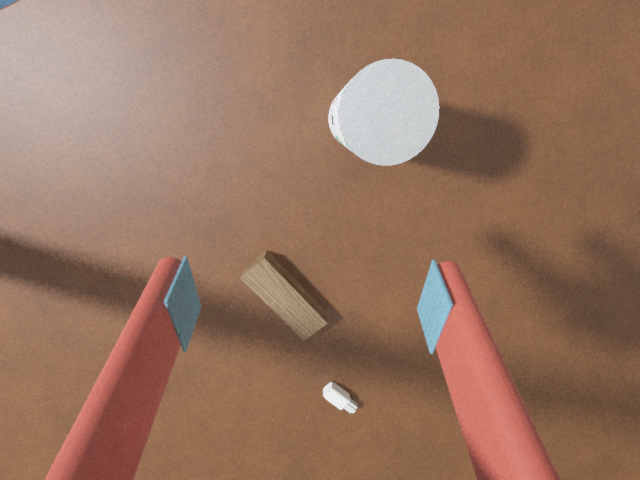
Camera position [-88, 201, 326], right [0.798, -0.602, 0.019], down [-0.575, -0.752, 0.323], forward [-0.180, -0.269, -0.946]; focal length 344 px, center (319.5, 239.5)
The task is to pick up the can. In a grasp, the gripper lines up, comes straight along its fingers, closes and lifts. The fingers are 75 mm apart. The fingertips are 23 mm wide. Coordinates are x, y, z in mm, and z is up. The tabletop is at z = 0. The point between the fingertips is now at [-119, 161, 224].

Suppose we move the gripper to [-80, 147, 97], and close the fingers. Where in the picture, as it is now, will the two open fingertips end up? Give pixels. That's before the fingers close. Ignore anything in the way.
[315, 181] and [427, 183]

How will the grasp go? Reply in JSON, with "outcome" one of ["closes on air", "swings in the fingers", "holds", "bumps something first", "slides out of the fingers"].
{"outcome": "closes on air"}
